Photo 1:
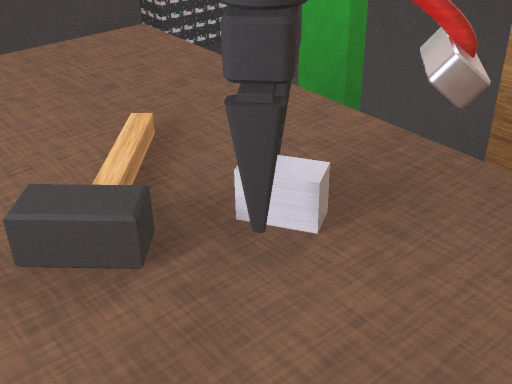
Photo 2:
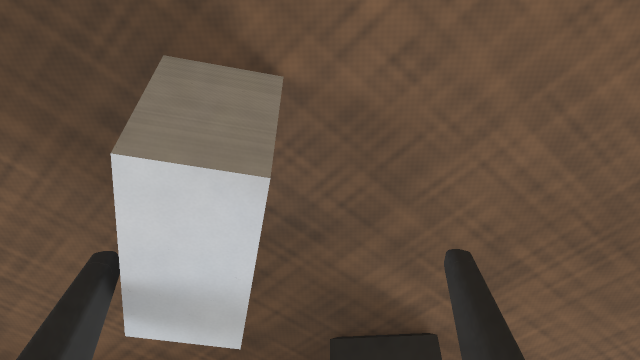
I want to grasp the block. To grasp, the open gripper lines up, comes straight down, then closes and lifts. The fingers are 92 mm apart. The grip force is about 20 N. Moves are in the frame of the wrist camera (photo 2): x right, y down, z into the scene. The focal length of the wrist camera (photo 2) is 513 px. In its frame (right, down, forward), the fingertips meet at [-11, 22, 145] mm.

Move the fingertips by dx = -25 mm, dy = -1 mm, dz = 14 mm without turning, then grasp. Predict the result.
It's held firmly, and lifts cleanly.

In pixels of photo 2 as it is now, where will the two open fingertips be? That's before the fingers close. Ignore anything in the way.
[56, 248] and [353, 247]
